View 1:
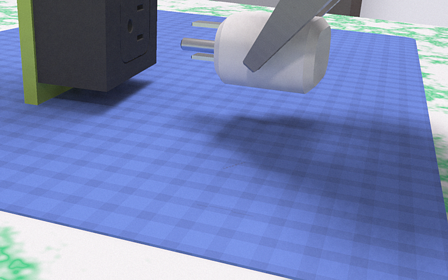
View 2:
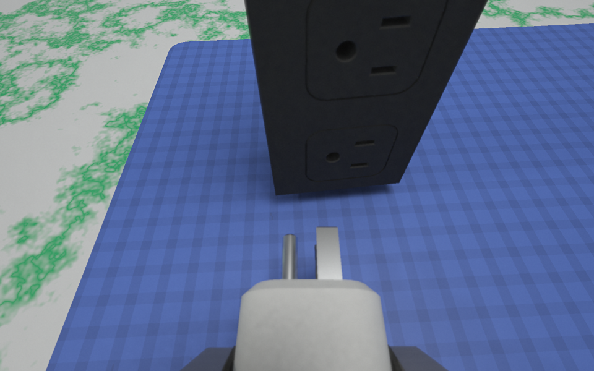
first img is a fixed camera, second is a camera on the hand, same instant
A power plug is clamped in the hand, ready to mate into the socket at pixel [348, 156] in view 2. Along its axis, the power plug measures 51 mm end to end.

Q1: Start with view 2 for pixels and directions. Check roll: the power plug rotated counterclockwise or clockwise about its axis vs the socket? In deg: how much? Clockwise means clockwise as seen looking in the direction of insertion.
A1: 1° clockwise
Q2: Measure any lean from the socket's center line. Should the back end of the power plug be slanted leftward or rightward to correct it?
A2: It should be slanted rightward.
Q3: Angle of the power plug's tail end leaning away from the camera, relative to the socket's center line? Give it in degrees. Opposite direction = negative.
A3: -3
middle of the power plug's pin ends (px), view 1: (189, 41)
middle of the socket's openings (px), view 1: (136, 23)
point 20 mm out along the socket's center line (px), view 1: (180, 28)
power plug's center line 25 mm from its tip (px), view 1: (251, 47)
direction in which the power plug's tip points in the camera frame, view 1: [-0.94, -0.15, 0.31]
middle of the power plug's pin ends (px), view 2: (308, 236)
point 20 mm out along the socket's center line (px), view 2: (361, 202)
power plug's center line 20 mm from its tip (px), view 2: (310, 304)
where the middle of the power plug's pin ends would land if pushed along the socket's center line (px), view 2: (298, 163)
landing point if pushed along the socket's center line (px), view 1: (117, 33)
